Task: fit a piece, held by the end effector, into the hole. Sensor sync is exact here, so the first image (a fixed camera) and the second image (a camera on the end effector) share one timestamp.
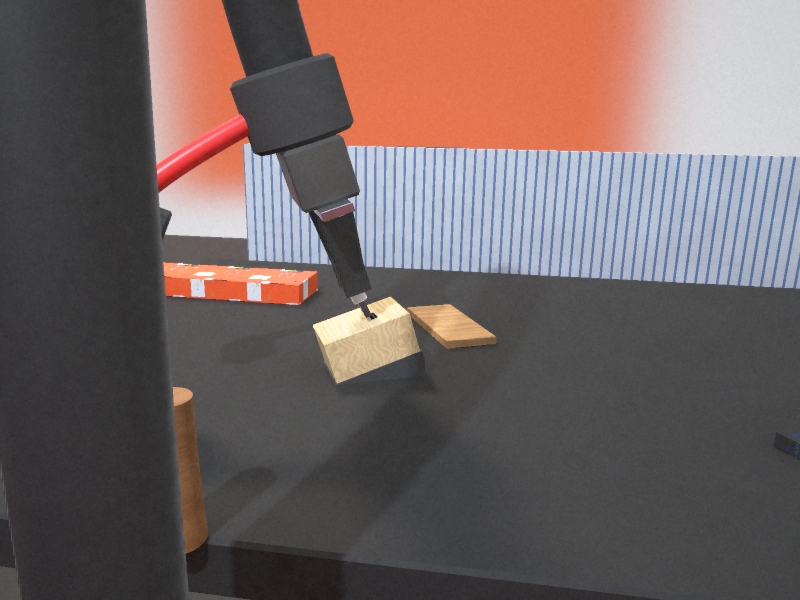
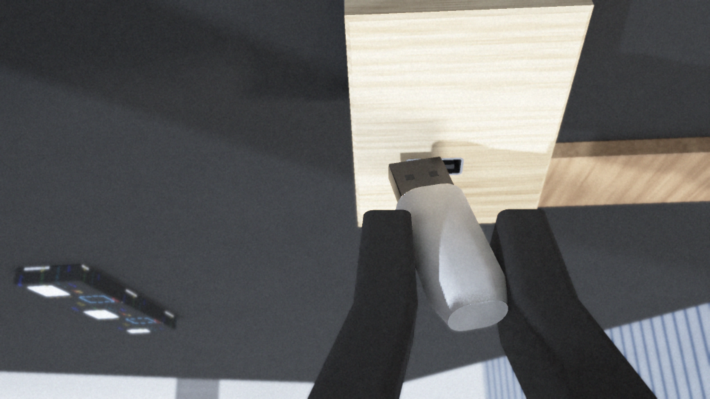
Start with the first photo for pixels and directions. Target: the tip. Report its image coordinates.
(367, 315)
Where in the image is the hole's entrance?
(372, 316)
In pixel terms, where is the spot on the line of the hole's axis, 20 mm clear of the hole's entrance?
(364, 291)
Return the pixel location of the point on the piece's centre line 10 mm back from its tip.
(361, 303)
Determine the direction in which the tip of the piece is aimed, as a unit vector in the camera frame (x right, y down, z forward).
[0.43, 0.89, 0.17]
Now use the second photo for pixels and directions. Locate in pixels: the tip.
(414, 167)
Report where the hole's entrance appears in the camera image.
(433, 167)
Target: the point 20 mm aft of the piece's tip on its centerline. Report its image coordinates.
(440, 228)
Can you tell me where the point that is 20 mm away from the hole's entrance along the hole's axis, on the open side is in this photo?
(442, 236)
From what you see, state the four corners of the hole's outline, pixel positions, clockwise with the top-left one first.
(407, 160), (461, 159), (459, 173), (407, 175)
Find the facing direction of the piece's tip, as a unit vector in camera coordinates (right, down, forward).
[-0.20, -0.66, 0.73]
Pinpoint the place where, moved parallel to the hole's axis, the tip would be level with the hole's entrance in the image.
(413, 156)
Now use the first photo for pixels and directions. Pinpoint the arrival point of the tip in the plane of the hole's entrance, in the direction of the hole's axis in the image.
(369, 319)
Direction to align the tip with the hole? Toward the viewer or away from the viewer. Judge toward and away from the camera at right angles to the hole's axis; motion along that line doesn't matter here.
away
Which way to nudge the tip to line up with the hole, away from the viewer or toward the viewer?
away
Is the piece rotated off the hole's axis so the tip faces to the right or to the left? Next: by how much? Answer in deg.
9° right
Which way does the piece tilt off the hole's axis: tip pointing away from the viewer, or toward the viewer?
toward
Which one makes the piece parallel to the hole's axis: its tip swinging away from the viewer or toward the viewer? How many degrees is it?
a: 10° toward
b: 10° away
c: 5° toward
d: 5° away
b
